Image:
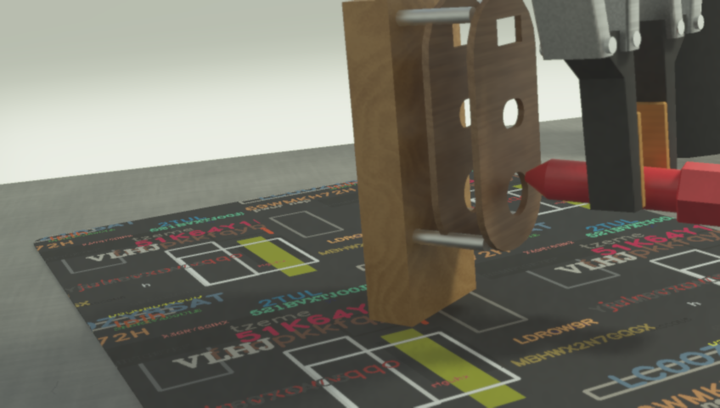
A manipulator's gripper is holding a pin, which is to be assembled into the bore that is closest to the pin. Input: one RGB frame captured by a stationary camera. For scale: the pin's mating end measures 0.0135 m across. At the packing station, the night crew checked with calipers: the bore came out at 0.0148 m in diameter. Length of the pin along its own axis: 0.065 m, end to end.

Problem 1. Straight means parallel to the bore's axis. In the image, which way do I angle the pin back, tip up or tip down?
Tip down
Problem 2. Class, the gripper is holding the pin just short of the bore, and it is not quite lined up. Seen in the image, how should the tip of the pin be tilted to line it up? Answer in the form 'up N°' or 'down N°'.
down 1.8°
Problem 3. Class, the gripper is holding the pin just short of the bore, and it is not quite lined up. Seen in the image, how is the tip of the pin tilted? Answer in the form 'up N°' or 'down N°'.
up 1.8°
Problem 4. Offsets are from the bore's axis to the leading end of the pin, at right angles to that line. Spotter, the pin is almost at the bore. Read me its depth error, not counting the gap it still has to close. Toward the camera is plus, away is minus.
+1.5 mm
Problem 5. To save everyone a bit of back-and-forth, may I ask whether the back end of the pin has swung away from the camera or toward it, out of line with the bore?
Away
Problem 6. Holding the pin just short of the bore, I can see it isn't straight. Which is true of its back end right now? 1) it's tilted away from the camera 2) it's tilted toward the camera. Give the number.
1
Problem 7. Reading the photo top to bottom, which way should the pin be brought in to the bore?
Toward the bottom
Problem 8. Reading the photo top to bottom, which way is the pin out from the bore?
Toward the top
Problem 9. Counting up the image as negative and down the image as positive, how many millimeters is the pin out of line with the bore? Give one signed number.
-5.9 mm
